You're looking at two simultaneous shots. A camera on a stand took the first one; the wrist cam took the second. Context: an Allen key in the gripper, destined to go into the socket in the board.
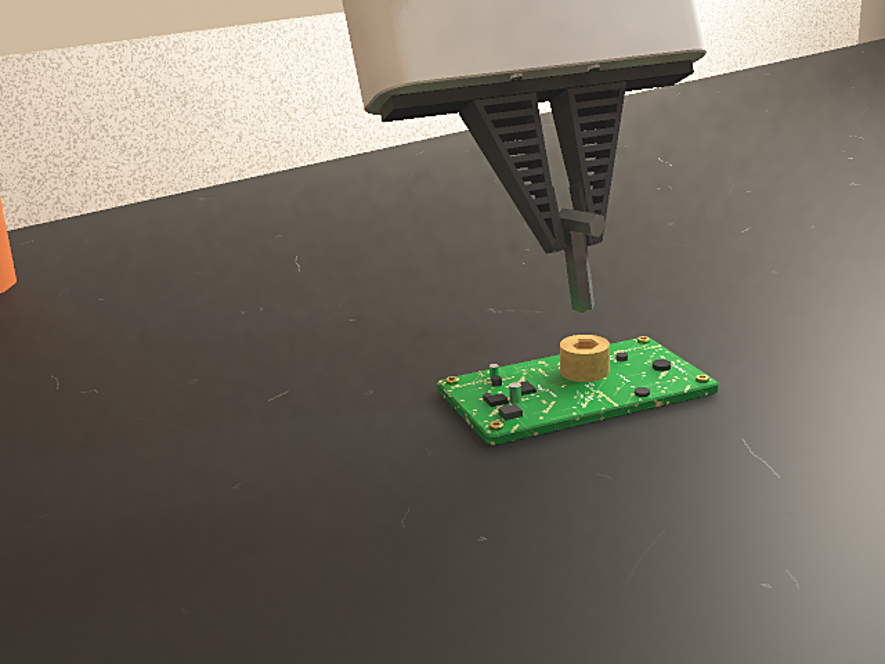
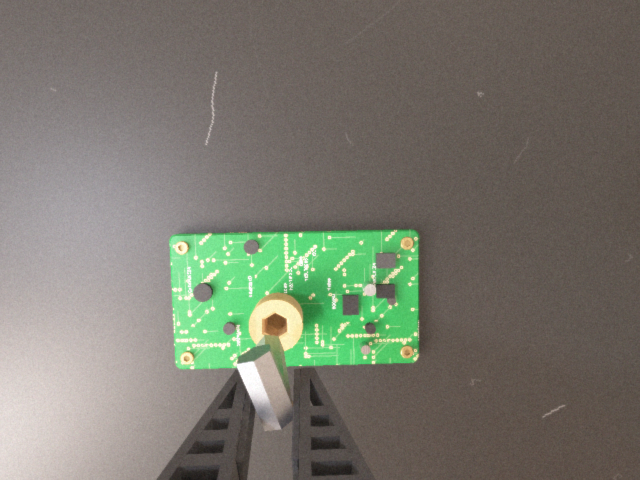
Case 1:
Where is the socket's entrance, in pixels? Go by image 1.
(584, 344)
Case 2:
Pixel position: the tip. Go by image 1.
(583, 308)
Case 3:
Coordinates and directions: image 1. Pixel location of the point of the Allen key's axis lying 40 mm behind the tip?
(572, 218)
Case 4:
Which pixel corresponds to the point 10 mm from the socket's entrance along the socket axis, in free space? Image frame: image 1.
(584, 321)
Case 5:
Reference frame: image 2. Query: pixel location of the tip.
(269, 346)
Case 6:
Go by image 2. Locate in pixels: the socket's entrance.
(275, 326)
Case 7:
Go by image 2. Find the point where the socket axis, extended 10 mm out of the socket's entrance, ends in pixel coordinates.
(273, 334)
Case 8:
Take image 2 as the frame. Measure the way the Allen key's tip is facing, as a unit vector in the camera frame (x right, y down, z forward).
[-0.15, -0.09, 0.98]
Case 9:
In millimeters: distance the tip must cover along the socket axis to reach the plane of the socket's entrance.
15.0 mm
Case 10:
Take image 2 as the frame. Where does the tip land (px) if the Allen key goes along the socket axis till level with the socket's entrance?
(273, 332)
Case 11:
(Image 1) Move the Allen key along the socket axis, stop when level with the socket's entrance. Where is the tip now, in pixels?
(583, 341)
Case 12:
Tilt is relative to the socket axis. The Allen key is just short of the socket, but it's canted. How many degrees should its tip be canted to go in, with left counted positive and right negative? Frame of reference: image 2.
-7°
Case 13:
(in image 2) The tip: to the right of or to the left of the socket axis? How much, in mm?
left, 0.1 mm
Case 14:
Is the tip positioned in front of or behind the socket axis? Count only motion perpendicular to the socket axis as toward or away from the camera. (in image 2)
behind
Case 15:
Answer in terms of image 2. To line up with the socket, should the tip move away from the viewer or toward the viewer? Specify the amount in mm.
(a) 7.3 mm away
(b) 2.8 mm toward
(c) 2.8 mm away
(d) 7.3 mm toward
b
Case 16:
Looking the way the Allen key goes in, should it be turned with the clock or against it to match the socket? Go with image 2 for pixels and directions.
With it
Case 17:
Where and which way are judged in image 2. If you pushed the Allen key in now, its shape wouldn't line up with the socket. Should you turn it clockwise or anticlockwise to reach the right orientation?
Turn it clockwise.
